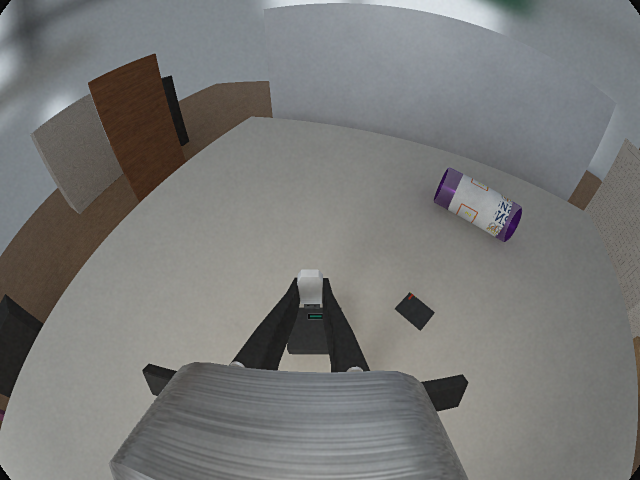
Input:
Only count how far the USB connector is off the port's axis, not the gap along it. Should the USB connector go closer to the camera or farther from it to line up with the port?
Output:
Closer
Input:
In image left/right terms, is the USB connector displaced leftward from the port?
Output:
Yes
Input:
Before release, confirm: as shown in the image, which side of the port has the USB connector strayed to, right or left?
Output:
Left
